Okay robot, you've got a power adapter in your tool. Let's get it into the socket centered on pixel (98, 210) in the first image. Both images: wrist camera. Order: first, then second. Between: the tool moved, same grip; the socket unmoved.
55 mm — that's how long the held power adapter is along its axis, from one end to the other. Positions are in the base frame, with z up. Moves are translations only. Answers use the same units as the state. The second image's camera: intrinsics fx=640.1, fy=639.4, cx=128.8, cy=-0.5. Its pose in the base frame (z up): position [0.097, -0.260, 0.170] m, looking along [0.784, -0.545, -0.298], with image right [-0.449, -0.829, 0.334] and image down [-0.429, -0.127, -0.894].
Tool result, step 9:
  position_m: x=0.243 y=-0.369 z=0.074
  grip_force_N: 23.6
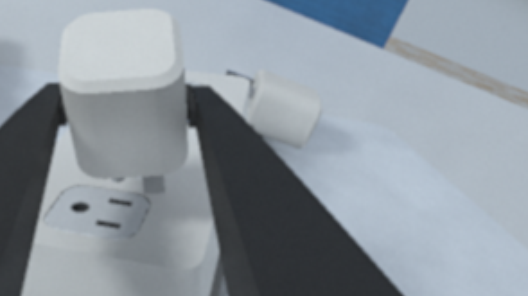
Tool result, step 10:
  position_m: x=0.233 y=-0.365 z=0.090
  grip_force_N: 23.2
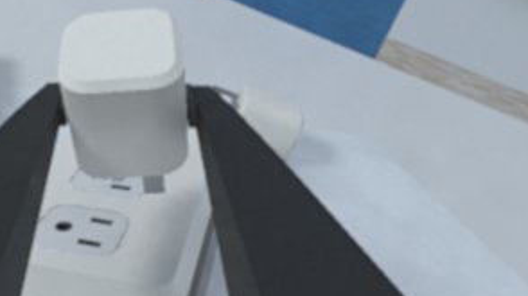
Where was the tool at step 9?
x=0.243 y=-0.369 z=0.074
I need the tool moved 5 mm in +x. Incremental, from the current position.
x=0.005 y=0.000 z=0.000
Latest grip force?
23.2 N
